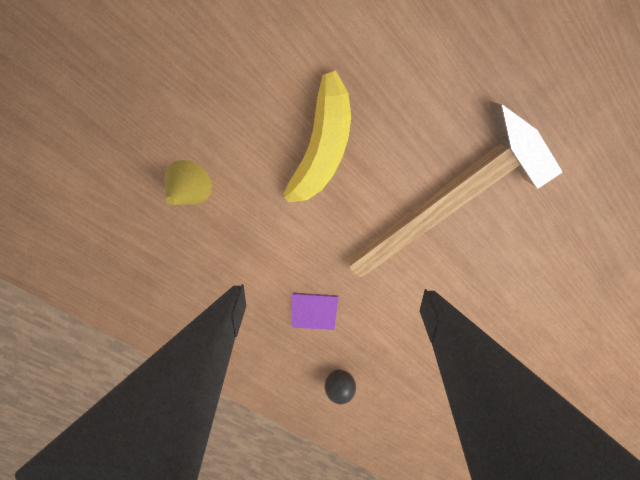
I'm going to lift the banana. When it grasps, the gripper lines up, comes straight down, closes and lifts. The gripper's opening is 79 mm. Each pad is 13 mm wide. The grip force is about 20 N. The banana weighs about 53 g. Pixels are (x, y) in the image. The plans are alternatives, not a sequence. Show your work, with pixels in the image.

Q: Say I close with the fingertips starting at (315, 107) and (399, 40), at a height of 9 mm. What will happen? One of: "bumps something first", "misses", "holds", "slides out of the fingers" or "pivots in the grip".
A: Way in: a finger hits the banana at (319, 116).
Answer: bumps something first

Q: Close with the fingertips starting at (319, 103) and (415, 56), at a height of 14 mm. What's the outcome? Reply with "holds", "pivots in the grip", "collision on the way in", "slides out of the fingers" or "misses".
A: Way in: a finger hits the banana at (322, 113).
Answer: collision on the way in

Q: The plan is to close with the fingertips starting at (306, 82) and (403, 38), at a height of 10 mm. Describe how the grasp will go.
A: Way in: clear.
The fingers overlap it by 4 mm from their tips.
They only catch its edge, so the first finger pushes it aside.
Answer: A finger catches its edge, and pushes it aside.

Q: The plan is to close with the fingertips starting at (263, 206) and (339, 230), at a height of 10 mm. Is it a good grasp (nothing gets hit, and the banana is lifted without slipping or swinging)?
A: Way in: clear.
Between the pads: nothing. They close 8 mm to the side of it.
Answer: No.

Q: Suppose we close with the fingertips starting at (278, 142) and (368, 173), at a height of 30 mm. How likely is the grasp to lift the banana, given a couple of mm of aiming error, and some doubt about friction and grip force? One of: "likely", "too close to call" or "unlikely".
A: Way in: clear.
Between the pads: nothing. They close 3 mm short of it.
Answer: unlikely
